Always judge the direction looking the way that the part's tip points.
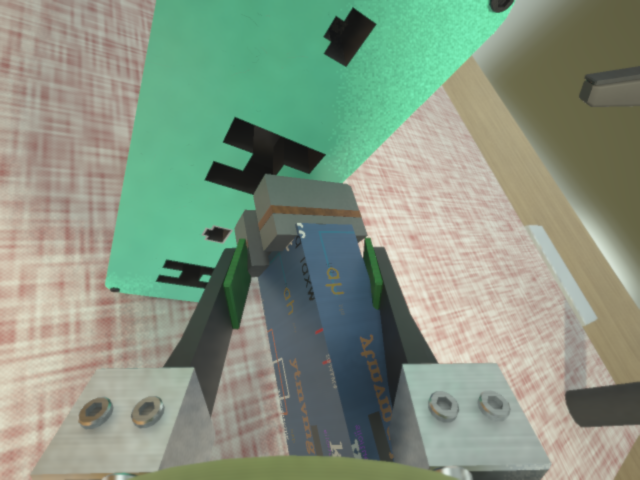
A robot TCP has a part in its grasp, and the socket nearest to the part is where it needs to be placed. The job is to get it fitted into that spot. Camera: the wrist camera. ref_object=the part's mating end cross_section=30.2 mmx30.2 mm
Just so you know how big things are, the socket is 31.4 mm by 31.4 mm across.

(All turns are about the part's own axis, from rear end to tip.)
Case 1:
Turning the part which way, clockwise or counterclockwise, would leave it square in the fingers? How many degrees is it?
counterclockwise, 28.9°
